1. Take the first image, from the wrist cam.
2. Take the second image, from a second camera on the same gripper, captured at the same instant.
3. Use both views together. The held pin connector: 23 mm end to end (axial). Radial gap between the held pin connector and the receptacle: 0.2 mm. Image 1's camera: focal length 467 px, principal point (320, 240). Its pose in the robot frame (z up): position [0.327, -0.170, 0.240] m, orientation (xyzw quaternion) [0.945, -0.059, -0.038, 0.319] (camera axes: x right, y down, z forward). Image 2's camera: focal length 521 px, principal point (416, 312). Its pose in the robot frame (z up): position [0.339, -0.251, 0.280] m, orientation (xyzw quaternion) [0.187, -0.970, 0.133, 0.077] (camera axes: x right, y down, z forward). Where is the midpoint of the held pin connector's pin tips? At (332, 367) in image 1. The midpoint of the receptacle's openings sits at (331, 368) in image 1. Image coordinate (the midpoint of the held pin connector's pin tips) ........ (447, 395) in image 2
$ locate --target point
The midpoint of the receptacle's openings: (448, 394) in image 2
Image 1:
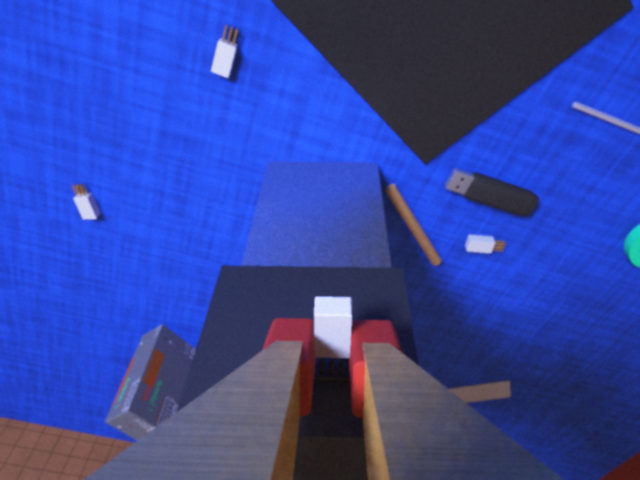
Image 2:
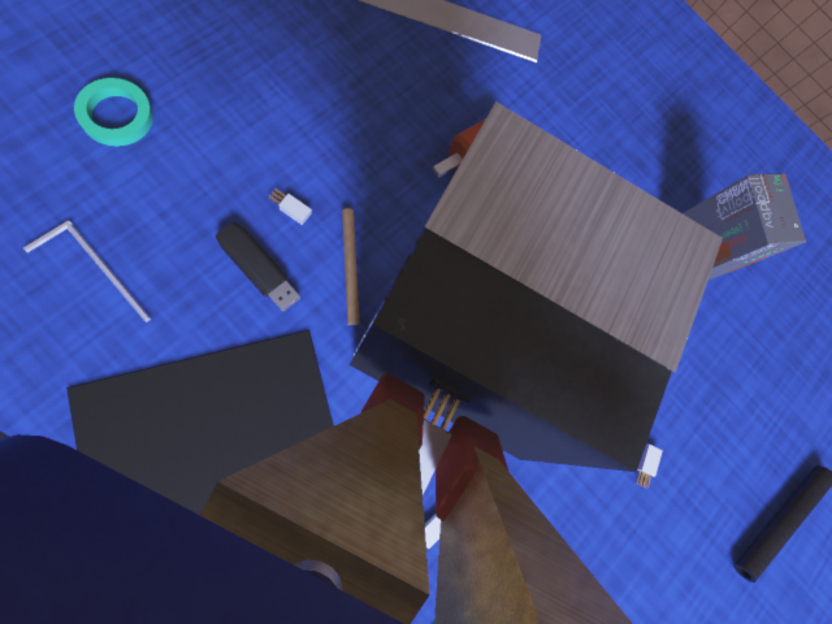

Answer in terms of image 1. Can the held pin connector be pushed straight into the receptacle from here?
Yes. It's lined up and straight, so guide it straight in.
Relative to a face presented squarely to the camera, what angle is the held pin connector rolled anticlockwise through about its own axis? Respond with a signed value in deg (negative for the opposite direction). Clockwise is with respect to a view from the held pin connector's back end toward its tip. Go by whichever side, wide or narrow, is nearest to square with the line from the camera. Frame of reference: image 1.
0
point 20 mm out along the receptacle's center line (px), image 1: (331, 315)
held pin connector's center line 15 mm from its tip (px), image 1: (332, 329)
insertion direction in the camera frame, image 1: [0.01, 0.79, 0.61]
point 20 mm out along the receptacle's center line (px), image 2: (408, 474)
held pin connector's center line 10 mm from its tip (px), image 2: (427, 434)
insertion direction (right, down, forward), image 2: [0.46, -0.84, 0.30]
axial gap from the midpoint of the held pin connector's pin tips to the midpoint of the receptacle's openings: 0.2 mm
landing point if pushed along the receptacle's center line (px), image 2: (447, 394)
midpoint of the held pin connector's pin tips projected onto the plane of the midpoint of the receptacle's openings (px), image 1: (332, 368)
